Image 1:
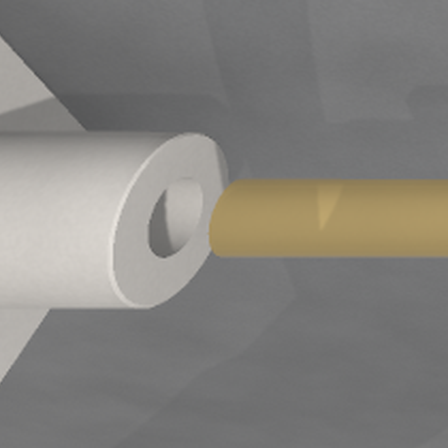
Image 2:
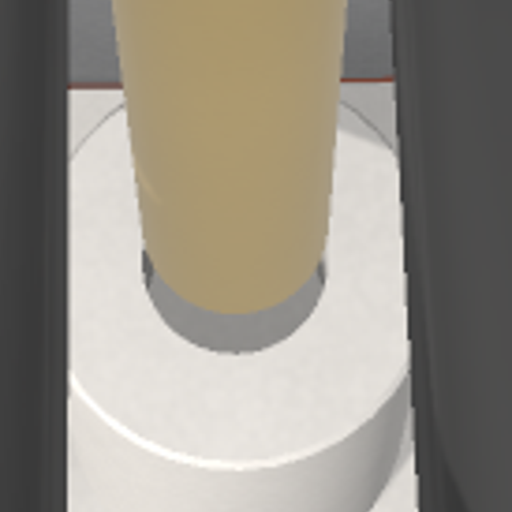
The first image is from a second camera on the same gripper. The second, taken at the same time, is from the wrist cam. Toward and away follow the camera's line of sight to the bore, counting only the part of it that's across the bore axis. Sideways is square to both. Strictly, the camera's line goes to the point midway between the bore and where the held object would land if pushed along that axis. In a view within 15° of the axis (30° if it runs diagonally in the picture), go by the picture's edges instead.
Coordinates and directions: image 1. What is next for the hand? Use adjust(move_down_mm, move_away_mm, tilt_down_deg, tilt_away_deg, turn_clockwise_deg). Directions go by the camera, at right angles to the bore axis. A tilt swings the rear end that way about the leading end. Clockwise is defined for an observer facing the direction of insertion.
adjust(0.0, -0.1, 0, 0, 0)

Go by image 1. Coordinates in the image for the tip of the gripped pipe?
(233, 216)

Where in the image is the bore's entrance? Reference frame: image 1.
(176, 216)

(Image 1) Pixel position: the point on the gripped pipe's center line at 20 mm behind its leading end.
(360, 217)

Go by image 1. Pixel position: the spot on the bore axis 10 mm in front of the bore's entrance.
(240, 216)

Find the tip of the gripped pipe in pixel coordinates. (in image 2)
(235, 219)

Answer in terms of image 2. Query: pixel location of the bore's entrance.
(234, 260)

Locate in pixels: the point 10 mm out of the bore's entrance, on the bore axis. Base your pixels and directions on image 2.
(233, 214)

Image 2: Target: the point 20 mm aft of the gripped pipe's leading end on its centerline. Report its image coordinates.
(232, 110)

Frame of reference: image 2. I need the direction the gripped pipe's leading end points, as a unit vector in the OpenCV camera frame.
[0.02, 0.50, 0.87]

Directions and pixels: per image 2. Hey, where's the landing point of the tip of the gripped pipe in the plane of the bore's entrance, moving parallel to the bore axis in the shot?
(235, 260)

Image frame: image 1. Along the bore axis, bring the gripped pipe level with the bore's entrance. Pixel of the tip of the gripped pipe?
(176, 216)

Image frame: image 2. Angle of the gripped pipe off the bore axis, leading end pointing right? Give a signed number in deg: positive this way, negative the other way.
+0.1
